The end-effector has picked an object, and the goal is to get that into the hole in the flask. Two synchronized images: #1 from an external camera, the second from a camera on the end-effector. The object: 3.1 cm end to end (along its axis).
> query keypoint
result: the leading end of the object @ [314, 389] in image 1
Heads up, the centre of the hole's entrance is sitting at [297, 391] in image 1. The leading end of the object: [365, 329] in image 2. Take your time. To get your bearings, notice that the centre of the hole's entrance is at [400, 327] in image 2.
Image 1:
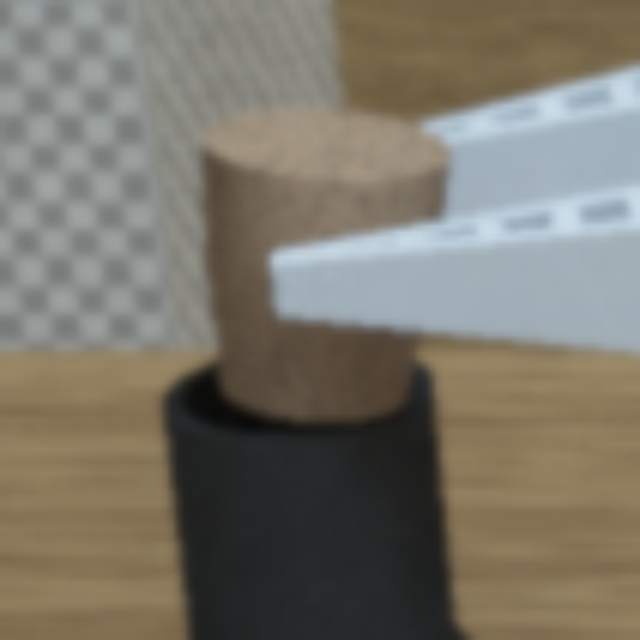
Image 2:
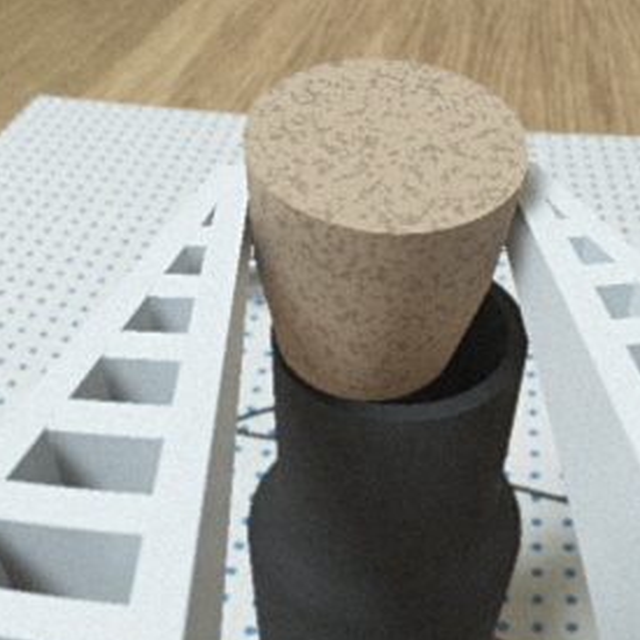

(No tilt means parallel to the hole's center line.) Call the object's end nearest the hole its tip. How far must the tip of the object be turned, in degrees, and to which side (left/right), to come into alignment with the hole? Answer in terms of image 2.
3 degrees, right
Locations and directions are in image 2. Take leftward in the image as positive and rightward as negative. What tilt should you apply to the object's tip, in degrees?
-3°
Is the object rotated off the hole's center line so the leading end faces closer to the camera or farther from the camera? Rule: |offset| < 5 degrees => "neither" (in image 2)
Farther
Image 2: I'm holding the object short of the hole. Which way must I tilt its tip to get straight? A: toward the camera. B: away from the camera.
A
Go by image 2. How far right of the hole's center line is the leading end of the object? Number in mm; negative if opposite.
-4
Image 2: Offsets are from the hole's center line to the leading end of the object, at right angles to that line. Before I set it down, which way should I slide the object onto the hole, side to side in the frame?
Right
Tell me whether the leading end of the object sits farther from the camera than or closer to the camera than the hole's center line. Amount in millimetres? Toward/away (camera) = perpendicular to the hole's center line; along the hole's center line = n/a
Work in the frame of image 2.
3 mm closer
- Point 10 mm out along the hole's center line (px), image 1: [290, 315]
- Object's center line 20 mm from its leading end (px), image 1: [322, 234]
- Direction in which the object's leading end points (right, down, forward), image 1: [-0.08, 0.92, 0.37]
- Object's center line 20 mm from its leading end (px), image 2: [378, 215]
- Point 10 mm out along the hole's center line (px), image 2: [404, 267]
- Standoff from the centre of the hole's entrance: 2 mm
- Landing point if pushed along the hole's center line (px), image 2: [365, 339]
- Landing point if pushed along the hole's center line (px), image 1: [316, 403]
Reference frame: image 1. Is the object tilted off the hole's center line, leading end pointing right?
No
